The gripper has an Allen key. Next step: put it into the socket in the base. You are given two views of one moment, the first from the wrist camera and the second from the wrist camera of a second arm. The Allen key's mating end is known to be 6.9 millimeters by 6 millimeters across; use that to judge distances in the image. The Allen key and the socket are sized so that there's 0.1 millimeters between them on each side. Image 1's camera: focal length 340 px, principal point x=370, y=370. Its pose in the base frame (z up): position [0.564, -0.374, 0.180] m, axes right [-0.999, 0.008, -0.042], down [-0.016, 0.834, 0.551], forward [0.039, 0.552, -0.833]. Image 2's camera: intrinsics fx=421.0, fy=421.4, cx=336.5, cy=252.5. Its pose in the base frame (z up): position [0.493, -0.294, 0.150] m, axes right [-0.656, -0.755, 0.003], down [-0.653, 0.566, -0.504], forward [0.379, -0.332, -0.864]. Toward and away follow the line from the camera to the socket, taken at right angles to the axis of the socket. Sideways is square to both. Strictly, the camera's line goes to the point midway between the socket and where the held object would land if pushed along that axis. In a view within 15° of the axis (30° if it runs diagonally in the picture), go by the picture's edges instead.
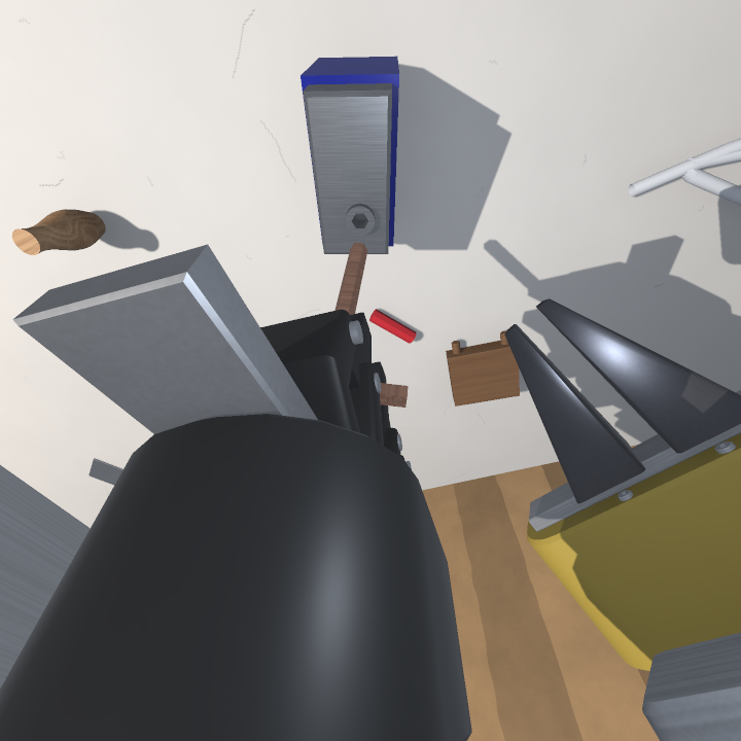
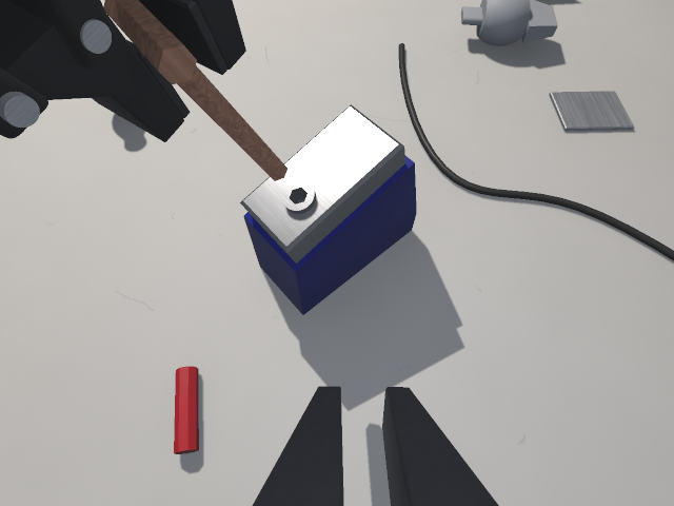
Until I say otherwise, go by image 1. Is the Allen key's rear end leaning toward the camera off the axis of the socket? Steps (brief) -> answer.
If it were straight, the Allen key would be seen about 29° from end-on
It's seen about 37° from end-on
Its rear end leans 37 - 29 = 8° away from the camera, so its leading end points toward the camera
Answer: No

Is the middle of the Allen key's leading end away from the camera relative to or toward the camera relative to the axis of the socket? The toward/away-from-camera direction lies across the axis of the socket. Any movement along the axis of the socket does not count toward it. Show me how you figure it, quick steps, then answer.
Image 1: leading end at x=359, y=249, socket at x=360, y=221
Image 2: leading end at x=278, y=172, socket at x=298, y=195
Let g be the gap along the axis, d the offset away from image 1's camera, and s the offset to the right in image 1
s ≈ 1.0 mm
In image 1 it looks 9.8 mm out along the axis: 0.42 g + 0.91 d - 0.01 s = 9.8
In image 2 it looks 9.6 mm out along the axis: 0.54 g - 0.06 d - 0.84 s = 9.6
Solving: g = 19.5 mm, d = 1.8 mm
Answer: Away

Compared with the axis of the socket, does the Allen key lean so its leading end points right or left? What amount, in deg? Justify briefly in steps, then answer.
Leading end at x=359, y=249
30 mm back along its center line: x=346, y=303
If it were straight, that would be at x=353, y=295
The difference has a component of 5.8 px left
At about 3.01 px/mm, that's 5.8 / 3.01 = 1.9 mm
Its rear end leans asin(1.9 / 30) = 4° that way, so its leading end points right
Answer: Right, 4 degrees
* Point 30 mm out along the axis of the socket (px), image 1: x=355, y=258
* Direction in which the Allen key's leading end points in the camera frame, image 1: [0.12, -0.82, 0.56]
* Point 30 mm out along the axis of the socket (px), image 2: x=271, y=149
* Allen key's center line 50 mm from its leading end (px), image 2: x=175, y=63
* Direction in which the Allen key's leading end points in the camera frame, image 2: [0.33, 0.31, 0.89]
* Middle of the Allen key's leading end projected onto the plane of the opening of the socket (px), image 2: x=295, y=200
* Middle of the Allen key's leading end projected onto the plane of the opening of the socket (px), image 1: x=361, y=225
